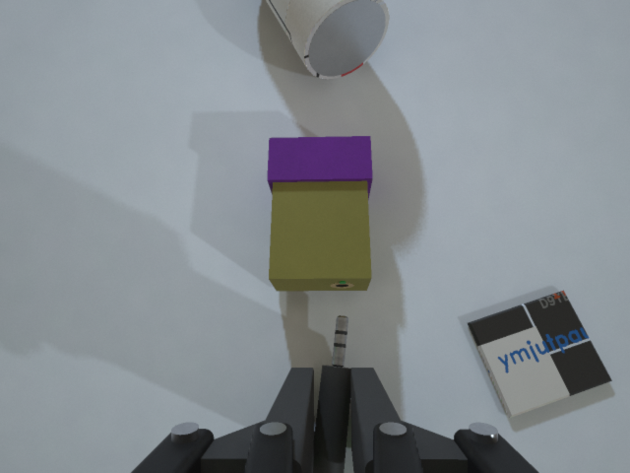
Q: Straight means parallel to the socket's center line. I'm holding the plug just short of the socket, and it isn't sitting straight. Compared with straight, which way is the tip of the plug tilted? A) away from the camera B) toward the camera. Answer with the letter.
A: B
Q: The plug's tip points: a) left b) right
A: b
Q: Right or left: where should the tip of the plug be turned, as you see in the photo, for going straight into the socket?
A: left
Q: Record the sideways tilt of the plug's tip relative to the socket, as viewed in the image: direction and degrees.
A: Right, 7°
